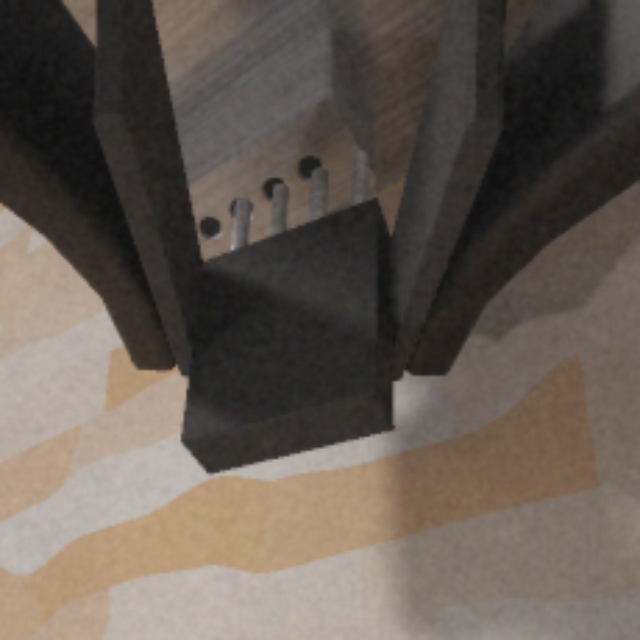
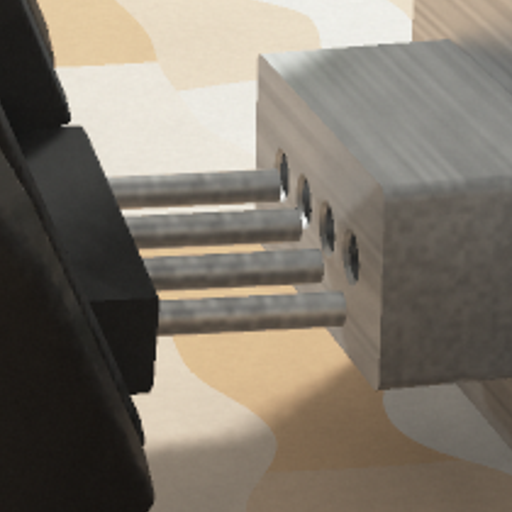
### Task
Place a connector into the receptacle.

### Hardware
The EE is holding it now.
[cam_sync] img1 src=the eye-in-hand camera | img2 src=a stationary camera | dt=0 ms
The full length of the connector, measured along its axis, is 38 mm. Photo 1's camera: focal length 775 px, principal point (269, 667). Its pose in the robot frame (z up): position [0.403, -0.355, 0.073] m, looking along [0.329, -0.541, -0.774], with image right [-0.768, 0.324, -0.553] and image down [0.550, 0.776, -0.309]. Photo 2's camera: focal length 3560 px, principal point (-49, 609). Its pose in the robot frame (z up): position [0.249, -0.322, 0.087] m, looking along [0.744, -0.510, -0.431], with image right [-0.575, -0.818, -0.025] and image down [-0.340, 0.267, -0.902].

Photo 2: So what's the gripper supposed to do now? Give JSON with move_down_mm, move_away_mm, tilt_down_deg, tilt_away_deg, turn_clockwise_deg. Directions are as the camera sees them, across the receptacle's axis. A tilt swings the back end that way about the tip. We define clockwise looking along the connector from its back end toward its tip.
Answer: {"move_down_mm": -1.7, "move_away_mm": 6.4, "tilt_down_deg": 2, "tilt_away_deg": 0, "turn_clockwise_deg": -9}
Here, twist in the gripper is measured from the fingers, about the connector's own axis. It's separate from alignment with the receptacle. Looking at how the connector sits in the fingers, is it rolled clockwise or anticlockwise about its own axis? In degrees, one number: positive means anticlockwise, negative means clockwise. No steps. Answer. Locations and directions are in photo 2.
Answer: 24
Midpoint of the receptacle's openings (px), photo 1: (258, 200)
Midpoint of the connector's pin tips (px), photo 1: (300, 183)
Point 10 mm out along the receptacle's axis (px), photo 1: (255, 259)
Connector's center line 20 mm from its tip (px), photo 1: (292, 307)
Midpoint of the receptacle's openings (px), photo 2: (315, 215)
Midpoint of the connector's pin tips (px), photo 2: (308, 245)
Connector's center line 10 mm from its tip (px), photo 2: (140, 253)
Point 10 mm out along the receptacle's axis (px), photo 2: (152, 229)
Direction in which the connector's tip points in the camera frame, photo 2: [0.99, -0.06, 0.15]
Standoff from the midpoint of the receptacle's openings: 2 mm
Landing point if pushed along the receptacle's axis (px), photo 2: (346, 242)
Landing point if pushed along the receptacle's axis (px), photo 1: (300, 169)
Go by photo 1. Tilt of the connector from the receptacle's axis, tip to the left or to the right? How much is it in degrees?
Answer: 2° right
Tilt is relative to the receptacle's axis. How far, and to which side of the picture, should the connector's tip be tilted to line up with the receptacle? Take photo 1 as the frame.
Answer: 2° to the left
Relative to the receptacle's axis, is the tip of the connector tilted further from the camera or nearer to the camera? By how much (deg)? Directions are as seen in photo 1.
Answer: 1° further
